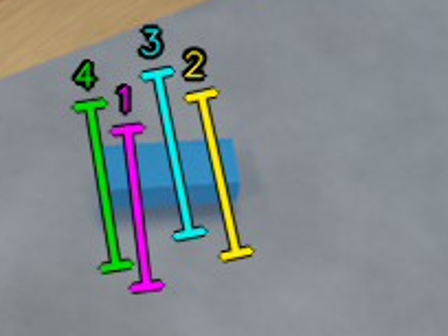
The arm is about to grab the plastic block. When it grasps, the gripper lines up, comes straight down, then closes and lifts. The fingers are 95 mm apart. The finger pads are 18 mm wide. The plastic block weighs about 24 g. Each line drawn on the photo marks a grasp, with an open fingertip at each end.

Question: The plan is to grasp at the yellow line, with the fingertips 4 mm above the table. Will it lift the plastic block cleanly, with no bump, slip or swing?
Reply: Yes
